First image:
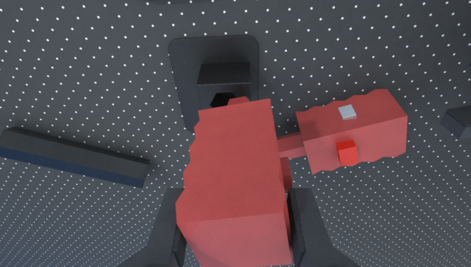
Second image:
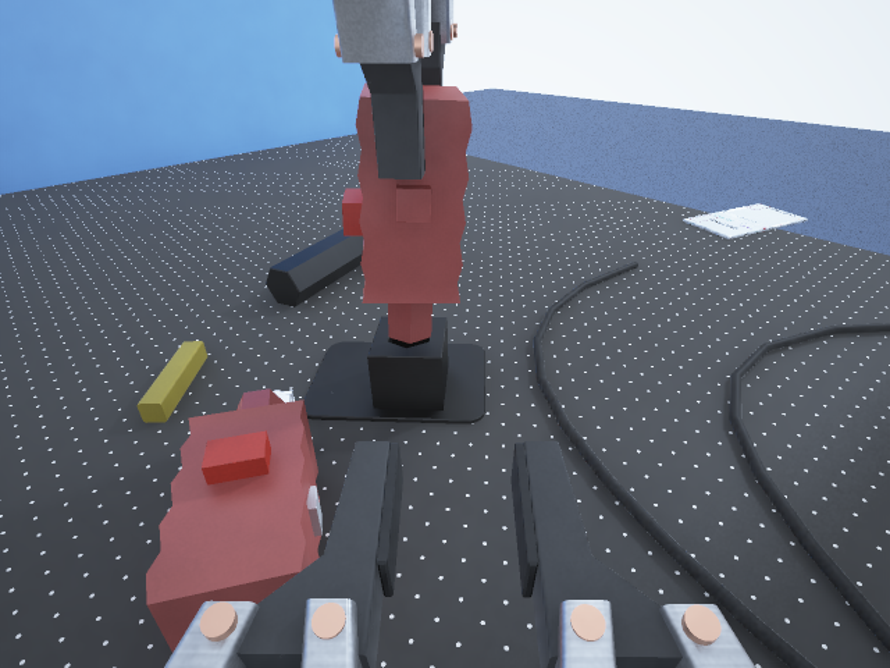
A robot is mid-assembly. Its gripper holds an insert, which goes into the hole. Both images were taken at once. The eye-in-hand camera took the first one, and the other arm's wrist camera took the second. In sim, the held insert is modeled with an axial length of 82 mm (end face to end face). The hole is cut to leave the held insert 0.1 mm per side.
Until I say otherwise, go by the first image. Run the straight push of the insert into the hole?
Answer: No. Tilt the insert's rear end 4 degrees away from the viewer, pivoting on its leading end. Roll it 9 degrees clockwise, as seen from its rear end. Move the insert 8.6 mm to the left and 2.3 mm away from the viewer. Then guide it straight in.
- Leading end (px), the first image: [240, 108]
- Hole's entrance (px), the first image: [225, 104]
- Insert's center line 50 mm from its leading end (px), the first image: [239, 173]
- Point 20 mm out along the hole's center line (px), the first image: [224, 126]
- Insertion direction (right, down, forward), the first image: [0.02, -0.66, 0.75]
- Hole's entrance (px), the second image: [409, 335]
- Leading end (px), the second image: [409, 331]
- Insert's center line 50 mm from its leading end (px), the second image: [411, 199]
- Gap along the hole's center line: 7.1 mm
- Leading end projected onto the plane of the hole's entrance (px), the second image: [410, 347]
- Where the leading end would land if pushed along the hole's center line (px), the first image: [240, 101]
